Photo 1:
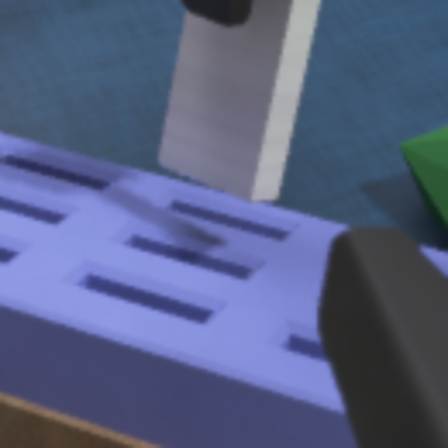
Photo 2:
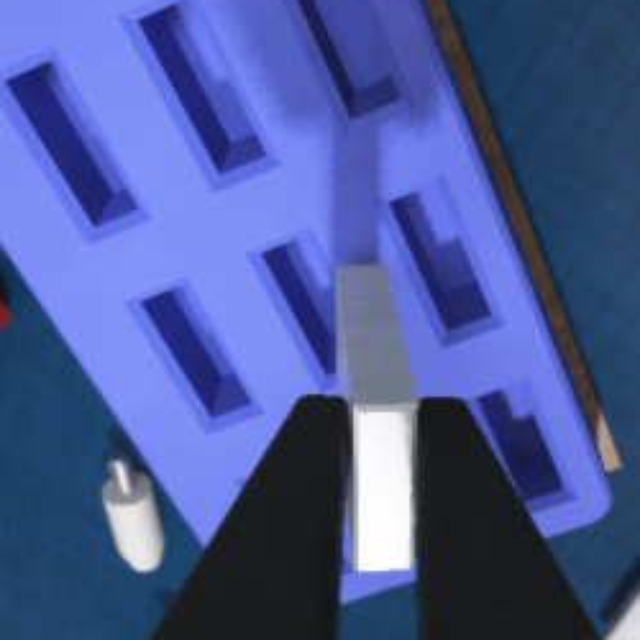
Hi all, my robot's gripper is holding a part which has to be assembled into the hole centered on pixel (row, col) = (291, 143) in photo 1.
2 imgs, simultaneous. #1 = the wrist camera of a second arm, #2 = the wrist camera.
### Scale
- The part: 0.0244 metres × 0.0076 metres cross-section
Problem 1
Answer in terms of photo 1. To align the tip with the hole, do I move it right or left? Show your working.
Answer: Tip at (215,183), hole at (143,291)
Gap along the axis ≈ 11.7 mm
Pushed straight in, it lands at (206,238)
Its miss has a component of 52.6 px right
Scale that way ≈ 5.37 px/mm
Offset = 52.6 / 5.37 = 9.8 mm
Final answer: left
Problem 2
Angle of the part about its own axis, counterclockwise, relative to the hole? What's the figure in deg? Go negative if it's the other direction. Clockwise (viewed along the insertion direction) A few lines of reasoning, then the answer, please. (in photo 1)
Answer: Across its tip, its midline runs from (173,165) to (260,202)
Matched to the hole, that would run from (160,168) to (272,198)
So it's rolled about 24° clockwise
Final answer: -24
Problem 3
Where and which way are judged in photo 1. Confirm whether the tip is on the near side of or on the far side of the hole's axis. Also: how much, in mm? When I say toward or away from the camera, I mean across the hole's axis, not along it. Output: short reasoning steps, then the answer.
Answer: Photo 1: tip at (215,183), hole at (143,291)
Photo 2: tip at (360,336), hole at (196,359)
Let g be the gap along the axis, d the offset away from photo 1's camera, and s the offset to the right in photo 1
s ≈ 9.8 mm
In photo 1 it looks 22.6 mm out along the axis: 0.9 g + 0.43 d - 0.01 s = 22.6
In photo 2 it looks -10.6 mm out along the axis: 0.52 g - 0.74 d + 0.44 s = -10.6
Solving: g = 11.7 mm, d = 28.4 mm
Final answer: far side, 28.4 mm
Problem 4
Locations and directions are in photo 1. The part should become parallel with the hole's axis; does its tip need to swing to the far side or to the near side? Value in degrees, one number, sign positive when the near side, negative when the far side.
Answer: -6
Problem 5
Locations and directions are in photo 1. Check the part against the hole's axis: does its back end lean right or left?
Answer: right
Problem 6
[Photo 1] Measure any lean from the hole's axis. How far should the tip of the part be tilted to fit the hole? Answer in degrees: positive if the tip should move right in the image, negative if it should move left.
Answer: +2°
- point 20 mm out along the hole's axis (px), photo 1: (160,189)
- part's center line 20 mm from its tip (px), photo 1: (235,82)
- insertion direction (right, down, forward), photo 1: [-0.09, 0.90, 0.43]
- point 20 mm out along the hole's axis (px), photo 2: (177,424)
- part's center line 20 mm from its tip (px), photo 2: (370,399)
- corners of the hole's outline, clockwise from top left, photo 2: (137,306), (181,288), (252,408), (210,424)
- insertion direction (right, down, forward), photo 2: [-0.01, -0.55, 0.83]
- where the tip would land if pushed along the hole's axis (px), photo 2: (362,302)
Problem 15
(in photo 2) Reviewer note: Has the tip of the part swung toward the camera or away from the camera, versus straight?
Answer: The tip has swung 4° away from the camera.
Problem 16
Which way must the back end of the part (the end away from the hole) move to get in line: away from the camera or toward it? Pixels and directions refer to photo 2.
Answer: Away from the camera
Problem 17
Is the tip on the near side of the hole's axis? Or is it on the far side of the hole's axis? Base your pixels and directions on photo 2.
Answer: near side
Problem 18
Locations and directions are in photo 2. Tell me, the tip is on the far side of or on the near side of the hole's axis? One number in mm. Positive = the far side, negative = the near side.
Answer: -16.4
